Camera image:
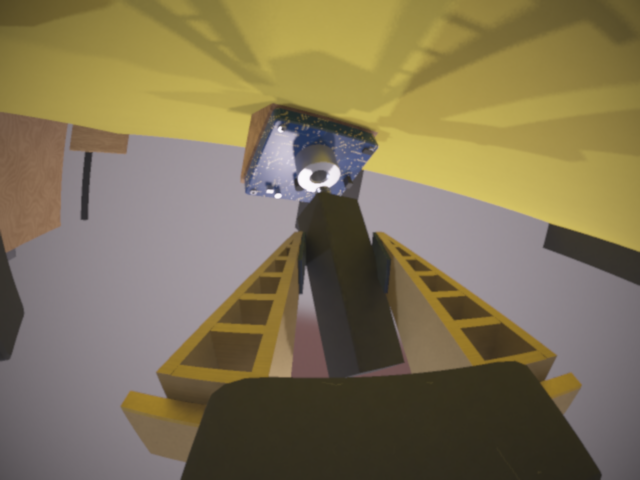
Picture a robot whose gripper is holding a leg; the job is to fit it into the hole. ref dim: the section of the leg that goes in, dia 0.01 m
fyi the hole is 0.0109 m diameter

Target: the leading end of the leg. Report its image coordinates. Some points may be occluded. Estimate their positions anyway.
(322,190)

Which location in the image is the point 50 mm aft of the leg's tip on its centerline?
(341,265)

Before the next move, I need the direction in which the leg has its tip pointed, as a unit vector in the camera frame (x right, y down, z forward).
[-0.19, -0.86, 0.48]

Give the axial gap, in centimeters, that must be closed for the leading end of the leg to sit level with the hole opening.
0.9 cm

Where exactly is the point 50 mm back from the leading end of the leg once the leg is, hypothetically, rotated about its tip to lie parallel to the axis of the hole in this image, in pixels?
(341,265)

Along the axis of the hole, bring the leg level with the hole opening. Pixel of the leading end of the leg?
(319,179)

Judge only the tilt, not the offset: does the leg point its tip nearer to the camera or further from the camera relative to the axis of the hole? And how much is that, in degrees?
0.0 degrees

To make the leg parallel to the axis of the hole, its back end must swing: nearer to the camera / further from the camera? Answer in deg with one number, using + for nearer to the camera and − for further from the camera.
0.0

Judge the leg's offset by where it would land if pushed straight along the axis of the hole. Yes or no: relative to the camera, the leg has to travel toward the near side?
Yes

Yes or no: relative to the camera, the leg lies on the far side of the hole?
Yes
